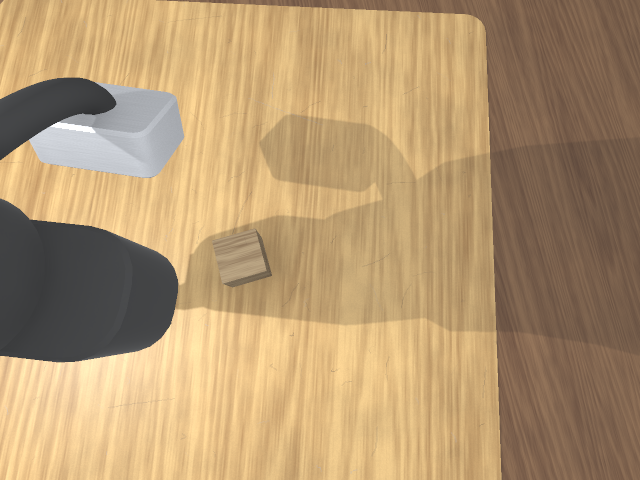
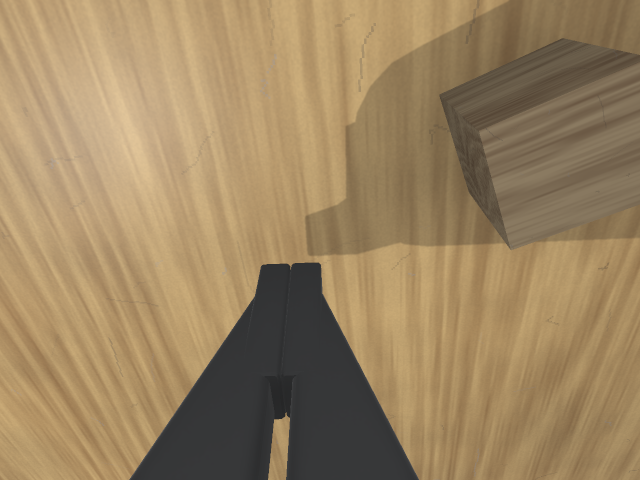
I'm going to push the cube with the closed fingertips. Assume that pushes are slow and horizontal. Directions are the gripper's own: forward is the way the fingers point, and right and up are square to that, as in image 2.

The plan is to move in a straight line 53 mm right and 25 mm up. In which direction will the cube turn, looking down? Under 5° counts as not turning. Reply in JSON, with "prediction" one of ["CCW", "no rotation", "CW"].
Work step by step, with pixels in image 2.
The push goes from (292, 283) to (508, 191).
In image 2, it goes mostly right.
The center of mass is at (537, 141). Projected to the push's height, it's at (544, 146).
The push's line passes below the center of mass.
Pushing right, below the center of mass, turns it counterclockwise.
Answer: {"prediction": "CCW"}
